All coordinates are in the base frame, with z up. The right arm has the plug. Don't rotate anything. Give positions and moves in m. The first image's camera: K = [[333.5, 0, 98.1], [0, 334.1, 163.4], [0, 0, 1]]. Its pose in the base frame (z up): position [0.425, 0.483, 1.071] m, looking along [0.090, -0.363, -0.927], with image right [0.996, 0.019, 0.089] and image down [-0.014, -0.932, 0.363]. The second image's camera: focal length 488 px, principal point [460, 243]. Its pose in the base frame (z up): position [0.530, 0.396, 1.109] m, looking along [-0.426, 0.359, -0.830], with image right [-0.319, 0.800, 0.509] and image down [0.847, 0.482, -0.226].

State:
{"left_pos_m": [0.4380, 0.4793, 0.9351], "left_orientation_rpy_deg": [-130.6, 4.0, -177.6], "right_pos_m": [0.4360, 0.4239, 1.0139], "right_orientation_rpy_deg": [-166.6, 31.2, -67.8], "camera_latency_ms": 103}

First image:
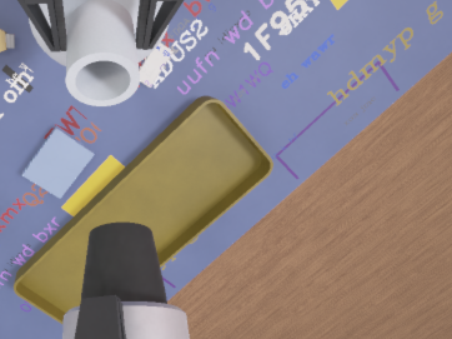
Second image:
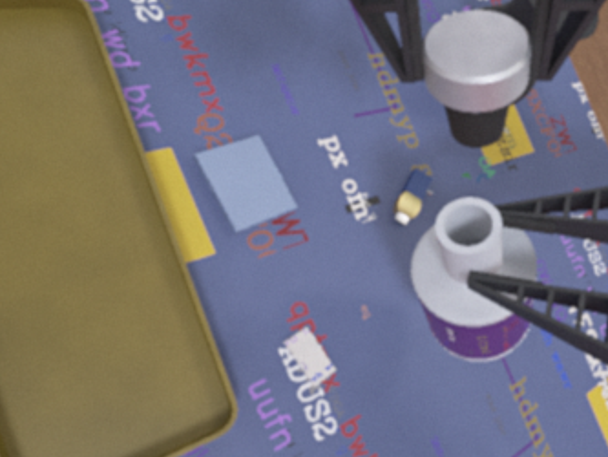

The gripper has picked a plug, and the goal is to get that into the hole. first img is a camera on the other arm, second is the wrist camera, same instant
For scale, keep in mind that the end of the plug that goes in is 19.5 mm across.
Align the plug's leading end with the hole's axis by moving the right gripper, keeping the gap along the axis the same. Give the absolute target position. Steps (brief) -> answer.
Now at [0.4360, 0.4239, 1.0139]
Move by [-0.0018, -0.0060, -0.0048]
x: 0.4360 - 0.0018 = 0.4342
y: 0.4239 - 0.0060 = 0.4179
z: 1.0139 - 0.0048 = 1.0091
So: [0.4342, 0.4179, 1.0091]
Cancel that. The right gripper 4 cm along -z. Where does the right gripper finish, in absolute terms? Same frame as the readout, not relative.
[0.4360, 0.4239, 0.9739]
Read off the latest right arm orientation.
[-166.6, 31.2, -67.8]
